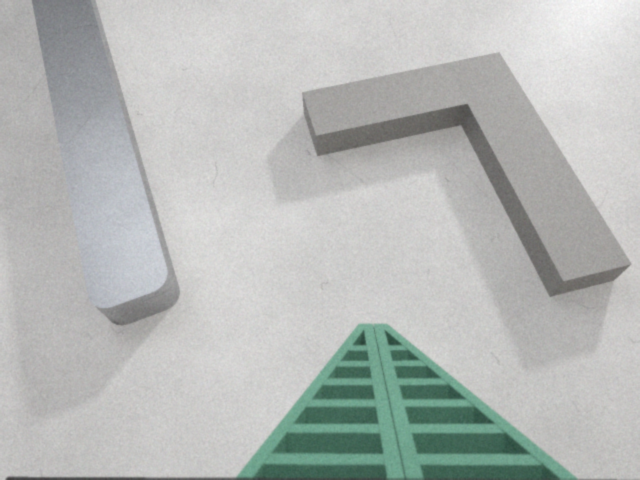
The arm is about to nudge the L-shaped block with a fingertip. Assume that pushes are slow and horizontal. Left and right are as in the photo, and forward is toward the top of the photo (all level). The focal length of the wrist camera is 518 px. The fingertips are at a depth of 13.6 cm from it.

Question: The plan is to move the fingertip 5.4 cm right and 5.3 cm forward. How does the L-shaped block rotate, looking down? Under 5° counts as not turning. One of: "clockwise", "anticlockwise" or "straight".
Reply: anticlockwise

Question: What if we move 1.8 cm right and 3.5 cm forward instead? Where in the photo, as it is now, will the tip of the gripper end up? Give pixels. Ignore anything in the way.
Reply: [428, 221]
